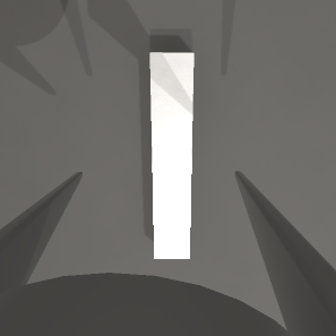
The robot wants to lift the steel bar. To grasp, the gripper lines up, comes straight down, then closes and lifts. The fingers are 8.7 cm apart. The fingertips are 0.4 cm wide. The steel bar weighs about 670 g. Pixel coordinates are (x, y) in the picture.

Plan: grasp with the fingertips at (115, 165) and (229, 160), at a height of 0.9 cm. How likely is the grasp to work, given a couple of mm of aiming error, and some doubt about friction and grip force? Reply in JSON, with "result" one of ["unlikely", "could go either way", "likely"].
{"result": "likely"}
